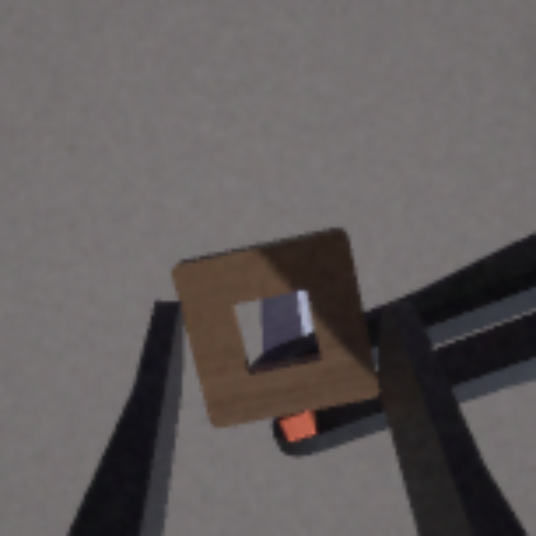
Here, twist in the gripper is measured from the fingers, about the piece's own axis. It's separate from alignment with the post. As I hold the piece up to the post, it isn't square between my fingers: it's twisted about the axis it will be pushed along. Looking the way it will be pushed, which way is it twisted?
Counterclockwise
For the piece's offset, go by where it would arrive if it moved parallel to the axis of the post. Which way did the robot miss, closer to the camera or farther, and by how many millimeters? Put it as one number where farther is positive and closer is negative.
-30.1 mm
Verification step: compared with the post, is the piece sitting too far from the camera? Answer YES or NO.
NO
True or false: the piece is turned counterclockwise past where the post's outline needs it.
False
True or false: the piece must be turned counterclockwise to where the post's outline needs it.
True
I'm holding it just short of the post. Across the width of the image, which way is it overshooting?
To the left.
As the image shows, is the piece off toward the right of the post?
No
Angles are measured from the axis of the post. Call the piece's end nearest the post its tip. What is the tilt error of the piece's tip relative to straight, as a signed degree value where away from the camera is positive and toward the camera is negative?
+6.7°
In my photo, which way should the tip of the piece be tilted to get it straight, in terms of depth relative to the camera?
Toward the camera
